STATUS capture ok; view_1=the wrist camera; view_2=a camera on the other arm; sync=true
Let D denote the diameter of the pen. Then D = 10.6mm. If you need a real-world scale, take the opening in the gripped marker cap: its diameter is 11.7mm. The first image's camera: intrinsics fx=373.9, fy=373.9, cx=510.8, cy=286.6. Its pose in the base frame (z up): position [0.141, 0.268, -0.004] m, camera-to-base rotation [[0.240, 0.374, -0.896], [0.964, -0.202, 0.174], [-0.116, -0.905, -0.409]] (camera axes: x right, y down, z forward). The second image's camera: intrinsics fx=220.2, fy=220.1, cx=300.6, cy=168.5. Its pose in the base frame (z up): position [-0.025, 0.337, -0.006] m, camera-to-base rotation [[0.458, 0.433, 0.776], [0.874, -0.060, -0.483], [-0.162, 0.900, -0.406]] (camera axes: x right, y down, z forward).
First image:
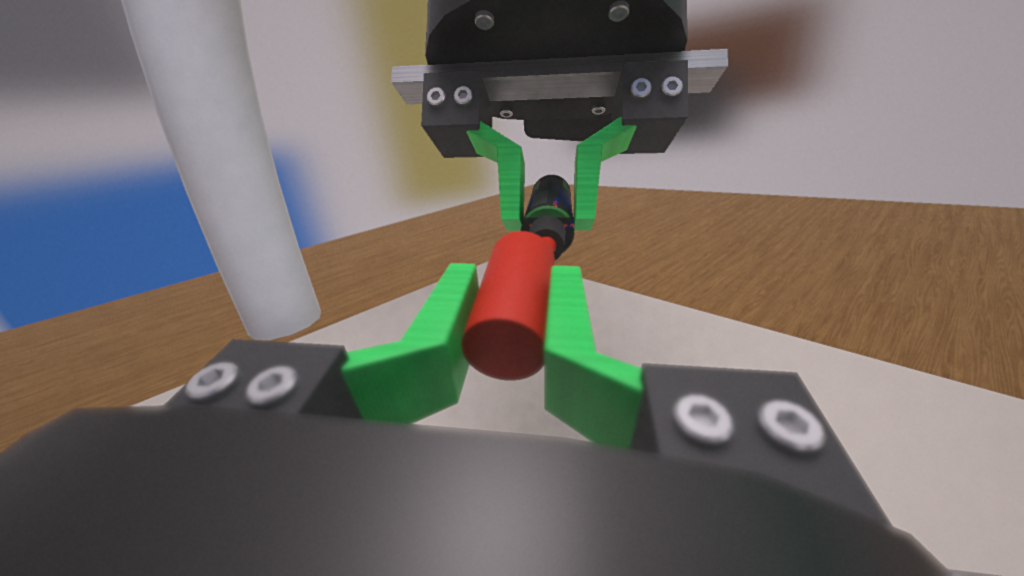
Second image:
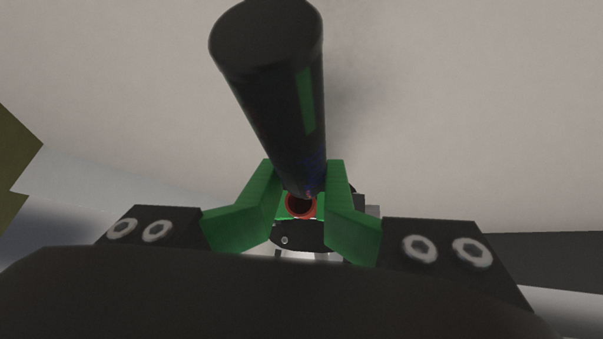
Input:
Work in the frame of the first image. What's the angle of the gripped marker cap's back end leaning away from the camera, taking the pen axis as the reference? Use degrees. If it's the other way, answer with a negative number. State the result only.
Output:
+10.3
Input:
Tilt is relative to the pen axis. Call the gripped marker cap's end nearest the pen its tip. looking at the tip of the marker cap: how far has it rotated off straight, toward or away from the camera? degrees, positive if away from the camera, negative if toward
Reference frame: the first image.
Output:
-10.3°
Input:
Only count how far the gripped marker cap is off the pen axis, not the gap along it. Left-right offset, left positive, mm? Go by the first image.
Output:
5.2 mm
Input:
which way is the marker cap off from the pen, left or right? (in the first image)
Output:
left
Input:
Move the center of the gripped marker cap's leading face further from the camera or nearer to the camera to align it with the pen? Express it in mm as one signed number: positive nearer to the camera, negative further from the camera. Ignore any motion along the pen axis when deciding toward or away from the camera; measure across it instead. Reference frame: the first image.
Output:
-0.9
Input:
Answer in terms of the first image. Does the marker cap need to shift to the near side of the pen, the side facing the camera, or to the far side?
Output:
far
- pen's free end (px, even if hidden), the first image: (544, 256)
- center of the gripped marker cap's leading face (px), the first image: (522, 258)
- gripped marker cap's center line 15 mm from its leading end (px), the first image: (514, 298)
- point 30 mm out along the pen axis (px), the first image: (538, 317)
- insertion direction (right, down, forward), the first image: [0.12, -0.43, 0.89]
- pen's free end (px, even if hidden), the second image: (309, 194)
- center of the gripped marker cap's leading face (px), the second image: (299, 201)
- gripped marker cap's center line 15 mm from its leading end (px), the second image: (303, 204)
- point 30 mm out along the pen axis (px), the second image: (314, 210)
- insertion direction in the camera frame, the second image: [-0.12, -0.41, -0.90]
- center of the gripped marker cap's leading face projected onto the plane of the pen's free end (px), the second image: (298, 197)
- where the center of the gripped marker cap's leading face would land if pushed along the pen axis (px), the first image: (525, 249)
